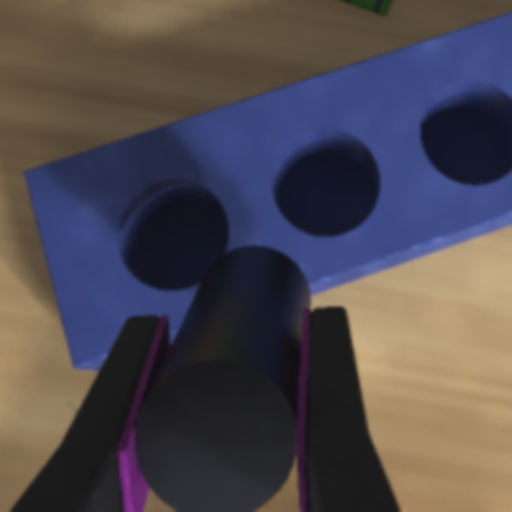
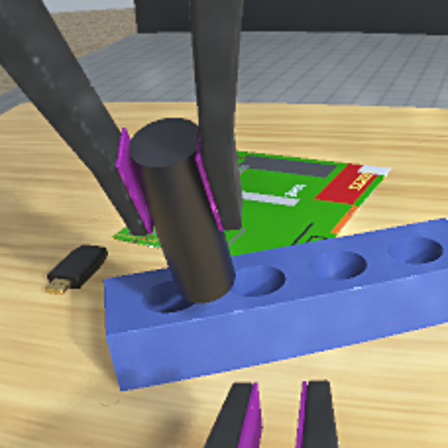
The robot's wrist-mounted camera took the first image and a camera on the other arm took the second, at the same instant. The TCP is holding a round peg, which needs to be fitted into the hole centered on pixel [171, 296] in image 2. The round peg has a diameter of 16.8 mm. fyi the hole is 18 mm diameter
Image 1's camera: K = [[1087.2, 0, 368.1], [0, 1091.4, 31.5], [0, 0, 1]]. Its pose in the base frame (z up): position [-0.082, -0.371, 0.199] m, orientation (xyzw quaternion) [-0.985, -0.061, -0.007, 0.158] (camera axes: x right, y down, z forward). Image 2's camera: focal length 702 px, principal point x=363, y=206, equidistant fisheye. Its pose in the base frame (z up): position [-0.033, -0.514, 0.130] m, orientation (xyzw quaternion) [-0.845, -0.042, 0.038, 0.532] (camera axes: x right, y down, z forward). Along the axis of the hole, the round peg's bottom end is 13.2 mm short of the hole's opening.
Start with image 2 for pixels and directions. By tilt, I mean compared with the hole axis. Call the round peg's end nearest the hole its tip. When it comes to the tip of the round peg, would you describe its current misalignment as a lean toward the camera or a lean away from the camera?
Away
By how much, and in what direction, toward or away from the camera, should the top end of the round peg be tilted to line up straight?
19.7° away from the camera
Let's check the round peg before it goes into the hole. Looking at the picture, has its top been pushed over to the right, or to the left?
Left
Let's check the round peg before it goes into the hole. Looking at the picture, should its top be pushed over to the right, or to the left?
Right
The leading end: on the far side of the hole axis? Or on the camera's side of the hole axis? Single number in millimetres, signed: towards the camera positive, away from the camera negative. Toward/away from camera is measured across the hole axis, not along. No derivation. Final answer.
+15.3
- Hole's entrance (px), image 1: x=173, y=234
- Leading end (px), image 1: x=254, y=301
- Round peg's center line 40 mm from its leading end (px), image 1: x=225, y=407
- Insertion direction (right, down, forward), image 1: [-0.03, 0.31, 0.95]
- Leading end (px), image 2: x=205, y=278
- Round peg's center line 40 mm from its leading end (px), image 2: x=173, y=170
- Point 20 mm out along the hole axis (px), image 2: x=160, y=236
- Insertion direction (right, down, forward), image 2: [0.02, 0.90, 0.43]
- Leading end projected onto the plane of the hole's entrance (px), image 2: x=211, y=318
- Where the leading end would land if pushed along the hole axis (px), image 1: x=260, y=308
